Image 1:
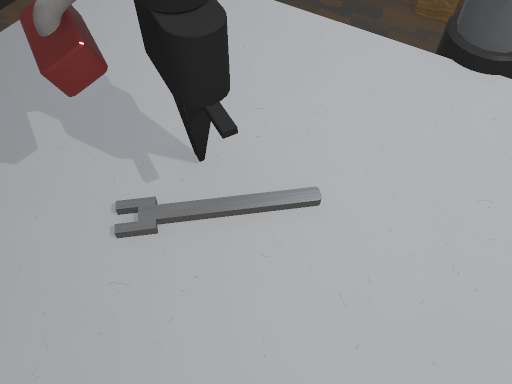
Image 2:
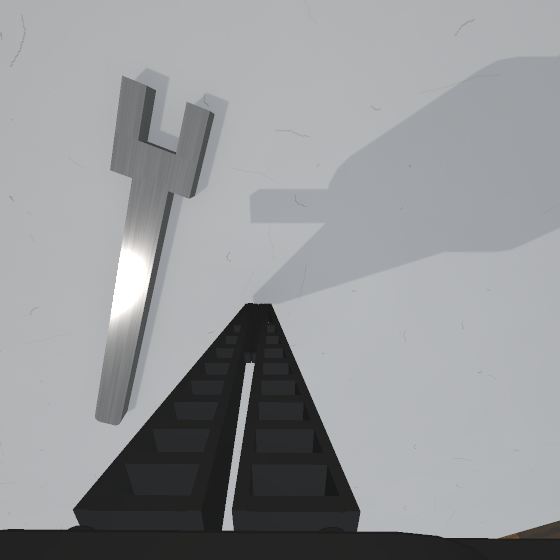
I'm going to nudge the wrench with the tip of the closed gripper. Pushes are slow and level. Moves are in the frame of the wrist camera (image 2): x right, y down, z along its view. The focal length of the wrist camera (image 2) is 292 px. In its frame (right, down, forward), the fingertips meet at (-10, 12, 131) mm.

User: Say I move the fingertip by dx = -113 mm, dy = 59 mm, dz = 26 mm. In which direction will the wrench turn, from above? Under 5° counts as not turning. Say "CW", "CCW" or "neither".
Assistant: CW

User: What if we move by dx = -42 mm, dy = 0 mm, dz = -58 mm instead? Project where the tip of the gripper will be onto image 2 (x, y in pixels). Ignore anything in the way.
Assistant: (74, 329)
